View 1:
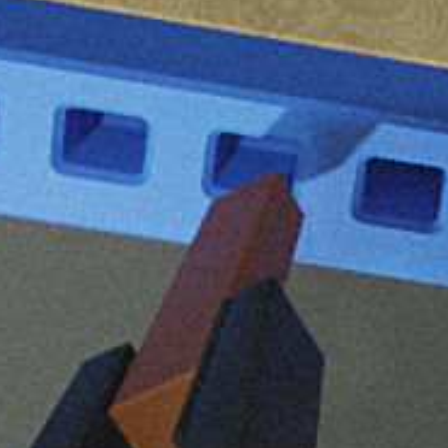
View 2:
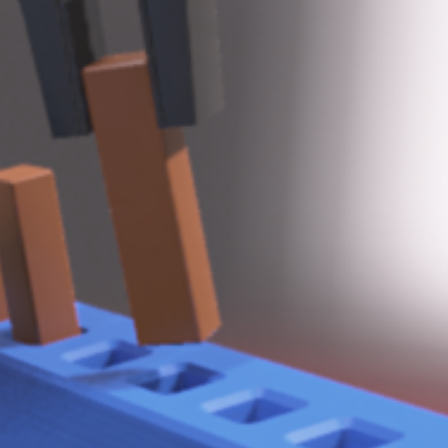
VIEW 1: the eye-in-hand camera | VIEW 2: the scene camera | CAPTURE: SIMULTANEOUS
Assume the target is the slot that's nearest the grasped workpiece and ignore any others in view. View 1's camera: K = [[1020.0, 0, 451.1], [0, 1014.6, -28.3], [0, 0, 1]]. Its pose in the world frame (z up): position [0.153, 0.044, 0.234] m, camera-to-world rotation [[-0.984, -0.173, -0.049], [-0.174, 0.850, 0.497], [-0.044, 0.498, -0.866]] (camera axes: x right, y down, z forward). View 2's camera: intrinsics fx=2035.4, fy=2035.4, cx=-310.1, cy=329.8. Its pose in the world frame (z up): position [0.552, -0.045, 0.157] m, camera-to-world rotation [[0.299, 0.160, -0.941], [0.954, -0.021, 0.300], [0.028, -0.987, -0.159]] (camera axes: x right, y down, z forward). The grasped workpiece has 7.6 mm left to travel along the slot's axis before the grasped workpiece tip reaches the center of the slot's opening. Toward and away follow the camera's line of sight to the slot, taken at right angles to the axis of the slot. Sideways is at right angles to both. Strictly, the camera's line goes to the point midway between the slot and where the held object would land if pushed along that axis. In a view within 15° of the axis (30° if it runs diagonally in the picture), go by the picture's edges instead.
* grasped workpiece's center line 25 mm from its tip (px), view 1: (231, 278)
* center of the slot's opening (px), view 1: (253, 169)
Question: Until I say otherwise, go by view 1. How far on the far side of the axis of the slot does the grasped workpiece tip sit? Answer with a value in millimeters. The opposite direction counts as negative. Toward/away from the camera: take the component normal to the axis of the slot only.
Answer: 3.4
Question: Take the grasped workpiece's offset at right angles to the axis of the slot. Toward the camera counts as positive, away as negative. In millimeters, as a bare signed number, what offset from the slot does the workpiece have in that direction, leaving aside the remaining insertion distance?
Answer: -3.4
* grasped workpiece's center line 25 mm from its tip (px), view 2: (157, 226)
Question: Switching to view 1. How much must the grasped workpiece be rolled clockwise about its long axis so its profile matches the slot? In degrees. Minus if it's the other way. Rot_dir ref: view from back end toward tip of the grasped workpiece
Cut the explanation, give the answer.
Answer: 37
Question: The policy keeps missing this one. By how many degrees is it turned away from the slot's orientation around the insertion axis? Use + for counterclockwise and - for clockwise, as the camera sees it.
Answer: 37°
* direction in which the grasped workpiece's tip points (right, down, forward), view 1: [-0.01, -0.24, 0.97]
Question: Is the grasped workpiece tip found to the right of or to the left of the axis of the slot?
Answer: right
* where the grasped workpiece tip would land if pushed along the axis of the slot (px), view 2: (184, 370)
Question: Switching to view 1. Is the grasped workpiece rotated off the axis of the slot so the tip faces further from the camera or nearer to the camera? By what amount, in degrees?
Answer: 2° further
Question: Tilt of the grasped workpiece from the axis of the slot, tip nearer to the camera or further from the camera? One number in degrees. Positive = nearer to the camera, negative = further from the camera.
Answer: -2
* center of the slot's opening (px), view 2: (175, 378)
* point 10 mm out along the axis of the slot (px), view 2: (167, 333)
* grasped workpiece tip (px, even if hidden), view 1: (258, 209)
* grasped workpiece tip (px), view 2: (179, 337)
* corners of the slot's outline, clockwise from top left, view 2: (130, 379), (180, 363), (221, 377), (169, 393)
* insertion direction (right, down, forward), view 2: [0.21, 0.95, 0.23]
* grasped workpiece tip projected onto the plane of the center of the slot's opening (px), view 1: (265, 190)
